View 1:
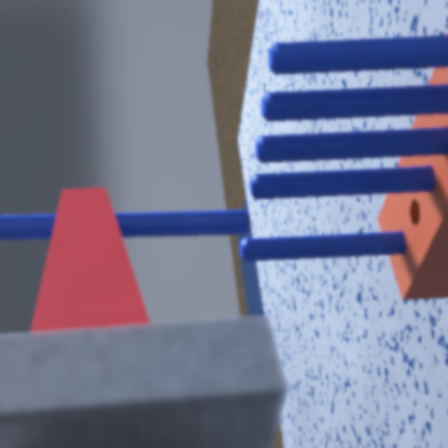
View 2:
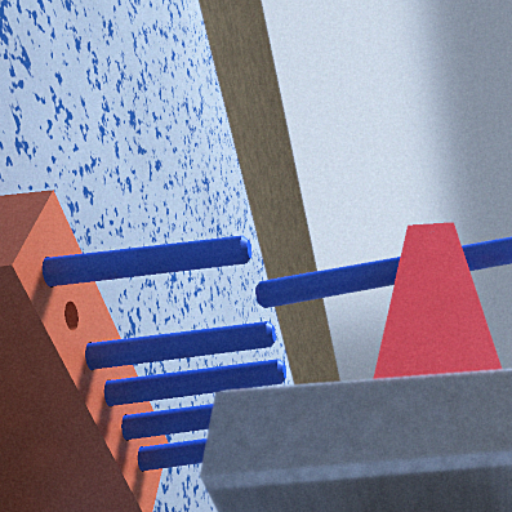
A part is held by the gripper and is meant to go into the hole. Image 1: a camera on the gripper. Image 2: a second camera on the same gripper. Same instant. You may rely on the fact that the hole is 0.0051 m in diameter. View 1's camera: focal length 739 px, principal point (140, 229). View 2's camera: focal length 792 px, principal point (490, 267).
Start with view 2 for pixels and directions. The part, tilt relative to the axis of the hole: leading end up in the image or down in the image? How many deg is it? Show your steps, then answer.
Leading end at (257, 295)
30 mm back along its center line: (430, 264)
If it were straight, that would be at (432, 274)
The difference has a component of 10.2 px up in the image
At about 5.73 px/mm, that's 10.2 / 5.73 = 1.8 mm
Its back end leans asin(1.8 / 30) = 3° that way, so its leading end points down in the image
Answer: 3° down
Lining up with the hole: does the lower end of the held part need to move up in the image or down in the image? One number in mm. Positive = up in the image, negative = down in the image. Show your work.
Leading end at (257, 295), hole at (71, 315)
Gap along the axis ≈ 30.9 mm
Pushed straight in, it lands at (70, 318)
Its miss has a component of 2.1 px down in the image
Scale that way ≈ 5.95 px/mm
Offset = 2.1 / 5.95 = 0.4 mm
Answer: 0.4
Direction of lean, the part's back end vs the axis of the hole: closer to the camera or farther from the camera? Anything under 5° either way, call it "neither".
neither
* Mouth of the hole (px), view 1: (414, 212)
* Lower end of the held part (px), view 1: (250, 222)
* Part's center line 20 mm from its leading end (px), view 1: (142, 224)
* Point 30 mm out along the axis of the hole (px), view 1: (254, 220)
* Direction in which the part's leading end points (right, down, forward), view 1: [1.00, -0.02, -0.05]
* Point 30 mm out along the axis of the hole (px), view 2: (252, 294)
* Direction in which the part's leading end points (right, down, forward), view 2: [-0.98, 0.18, -0.11]
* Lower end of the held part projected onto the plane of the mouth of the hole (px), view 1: (415, 214)
